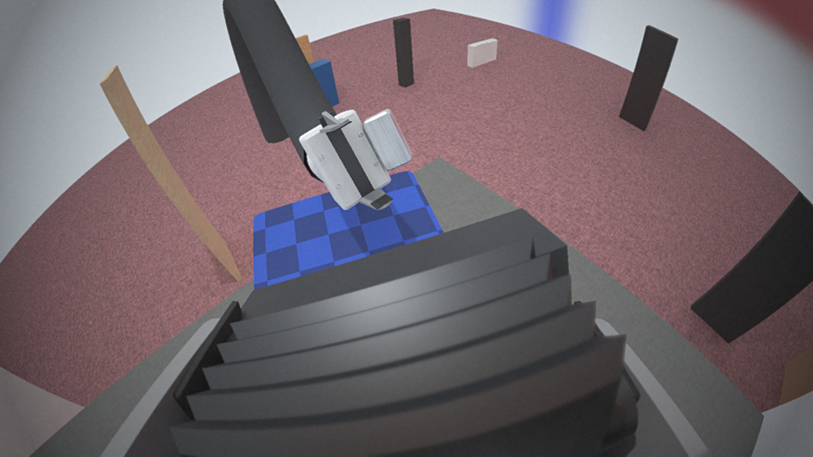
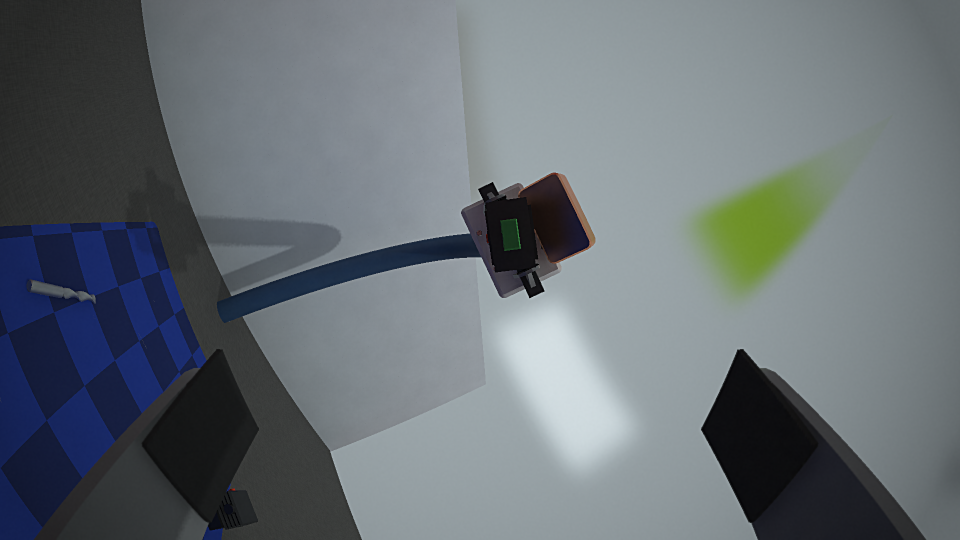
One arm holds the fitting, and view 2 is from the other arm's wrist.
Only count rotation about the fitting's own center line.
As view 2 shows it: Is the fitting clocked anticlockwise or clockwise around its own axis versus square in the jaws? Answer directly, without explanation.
Clockwise
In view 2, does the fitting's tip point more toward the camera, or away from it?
Toward
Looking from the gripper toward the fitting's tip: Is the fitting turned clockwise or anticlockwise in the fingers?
Anticlockwise
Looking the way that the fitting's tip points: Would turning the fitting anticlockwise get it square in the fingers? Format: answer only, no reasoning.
No
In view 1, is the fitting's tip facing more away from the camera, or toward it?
Away
